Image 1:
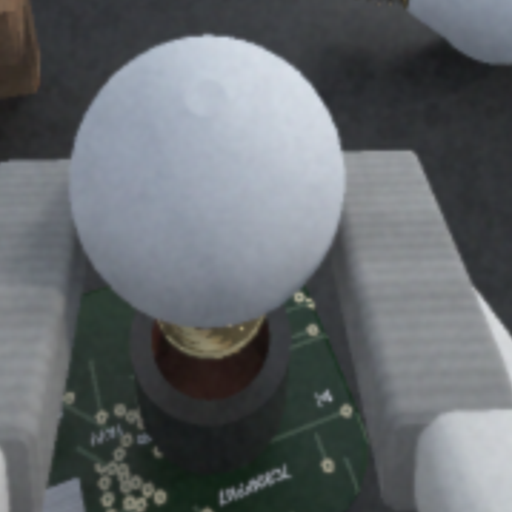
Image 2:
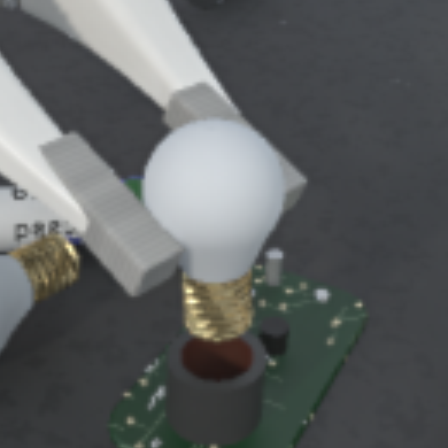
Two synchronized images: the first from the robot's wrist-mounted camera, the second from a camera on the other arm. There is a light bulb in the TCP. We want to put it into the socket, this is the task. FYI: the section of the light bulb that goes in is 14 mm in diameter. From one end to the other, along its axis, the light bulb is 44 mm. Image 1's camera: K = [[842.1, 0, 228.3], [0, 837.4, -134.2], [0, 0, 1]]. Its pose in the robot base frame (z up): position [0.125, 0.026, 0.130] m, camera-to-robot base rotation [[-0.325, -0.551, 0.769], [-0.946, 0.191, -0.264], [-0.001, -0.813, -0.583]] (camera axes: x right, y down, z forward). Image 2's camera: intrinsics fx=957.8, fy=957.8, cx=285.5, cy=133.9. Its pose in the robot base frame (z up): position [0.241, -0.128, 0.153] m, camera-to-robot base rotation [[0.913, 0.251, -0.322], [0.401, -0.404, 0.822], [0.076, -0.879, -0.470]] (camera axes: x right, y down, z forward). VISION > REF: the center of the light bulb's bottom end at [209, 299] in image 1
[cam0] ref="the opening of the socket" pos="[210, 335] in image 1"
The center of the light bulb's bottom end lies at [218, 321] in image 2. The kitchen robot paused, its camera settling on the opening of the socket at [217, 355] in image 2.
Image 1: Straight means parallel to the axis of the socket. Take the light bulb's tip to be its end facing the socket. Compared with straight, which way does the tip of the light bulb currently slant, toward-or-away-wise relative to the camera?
Away from the camera
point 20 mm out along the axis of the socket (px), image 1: [208, 251]
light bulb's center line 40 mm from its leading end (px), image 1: [206, 120]
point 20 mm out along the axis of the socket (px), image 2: [221, 278]
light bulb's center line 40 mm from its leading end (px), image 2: [212, 144]
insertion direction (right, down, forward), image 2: [-0.08, 0.88, 0.47]
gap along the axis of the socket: 9 mm
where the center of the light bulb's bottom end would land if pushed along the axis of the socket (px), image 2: [217, 355]
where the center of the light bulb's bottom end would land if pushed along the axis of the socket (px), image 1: [210, 335]
